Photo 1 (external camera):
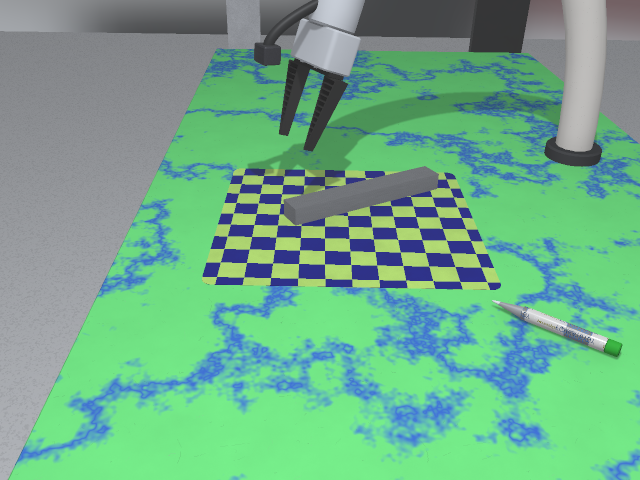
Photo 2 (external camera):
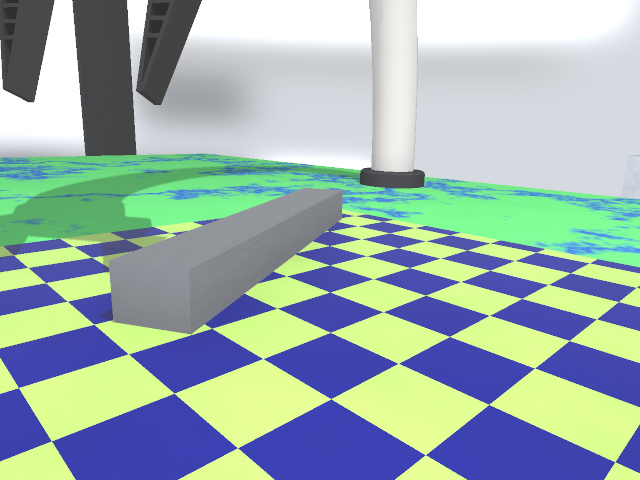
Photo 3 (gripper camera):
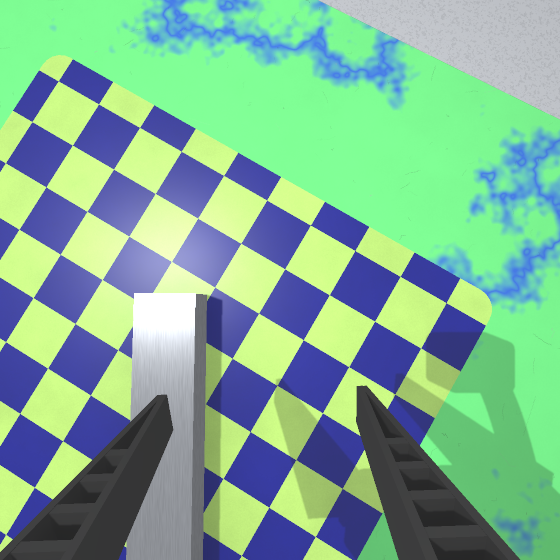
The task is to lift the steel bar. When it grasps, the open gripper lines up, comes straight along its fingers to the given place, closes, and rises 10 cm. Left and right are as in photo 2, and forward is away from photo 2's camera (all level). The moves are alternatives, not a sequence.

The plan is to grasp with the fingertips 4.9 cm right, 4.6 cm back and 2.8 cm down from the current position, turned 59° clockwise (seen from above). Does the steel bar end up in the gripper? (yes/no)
no

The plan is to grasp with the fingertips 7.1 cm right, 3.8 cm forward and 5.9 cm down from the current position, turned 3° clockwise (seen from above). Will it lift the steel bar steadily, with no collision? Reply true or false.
false

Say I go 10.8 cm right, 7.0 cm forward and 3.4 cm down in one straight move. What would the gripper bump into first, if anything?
Nothing
